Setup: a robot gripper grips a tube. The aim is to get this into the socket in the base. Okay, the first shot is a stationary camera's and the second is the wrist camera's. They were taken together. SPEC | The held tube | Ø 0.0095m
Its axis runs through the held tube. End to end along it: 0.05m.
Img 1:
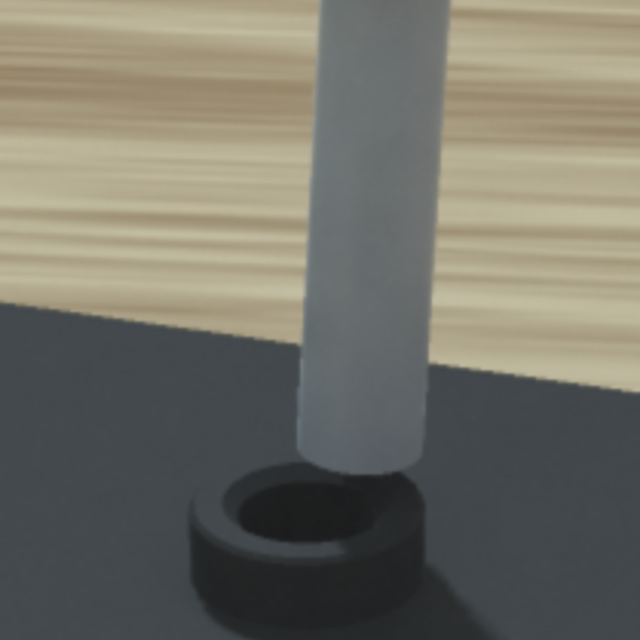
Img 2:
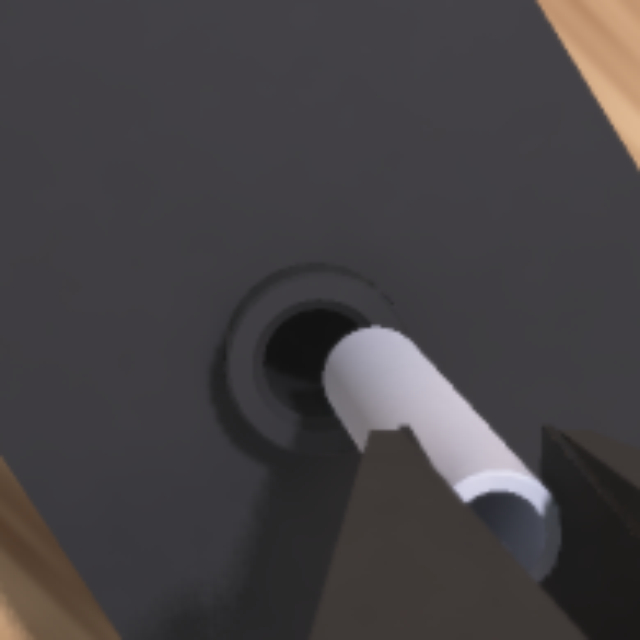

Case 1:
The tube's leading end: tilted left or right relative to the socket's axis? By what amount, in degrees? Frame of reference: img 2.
Left, 4°
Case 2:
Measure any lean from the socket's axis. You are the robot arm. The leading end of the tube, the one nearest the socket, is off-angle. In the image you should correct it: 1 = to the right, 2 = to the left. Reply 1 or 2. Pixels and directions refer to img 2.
1
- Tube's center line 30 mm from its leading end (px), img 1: (380, 73)
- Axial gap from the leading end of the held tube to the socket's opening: 3.2 mm
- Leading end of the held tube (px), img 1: (359, 446)
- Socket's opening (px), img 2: (319, 365)
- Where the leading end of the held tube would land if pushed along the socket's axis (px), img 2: (370, 370)
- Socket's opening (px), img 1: (306, 502)
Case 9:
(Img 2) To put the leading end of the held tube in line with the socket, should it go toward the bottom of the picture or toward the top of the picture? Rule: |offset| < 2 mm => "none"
none
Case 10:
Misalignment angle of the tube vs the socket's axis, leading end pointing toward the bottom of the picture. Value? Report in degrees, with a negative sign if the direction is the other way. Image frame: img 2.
-1
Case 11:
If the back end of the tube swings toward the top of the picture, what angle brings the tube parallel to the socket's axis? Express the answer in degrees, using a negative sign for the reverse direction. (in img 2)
+1
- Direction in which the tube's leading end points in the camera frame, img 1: [-0.05, 0.90, 0.43]
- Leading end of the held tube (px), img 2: (374, 377)
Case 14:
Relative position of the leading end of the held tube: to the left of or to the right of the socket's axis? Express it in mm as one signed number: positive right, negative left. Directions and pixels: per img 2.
+4.8
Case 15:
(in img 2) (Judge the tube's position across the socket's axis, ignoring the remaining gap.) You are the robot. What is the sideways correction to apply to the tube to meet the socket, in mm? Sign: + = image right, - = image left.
-4.8 mm
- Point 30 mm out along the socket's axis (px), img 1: (301, 134)
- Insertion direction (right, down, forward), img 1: [0.01, 0.89, 0.45]
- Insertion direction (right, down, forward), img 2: [0.02, -0.13, 0.99]
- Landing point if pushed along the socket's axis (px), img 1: (359, 484)
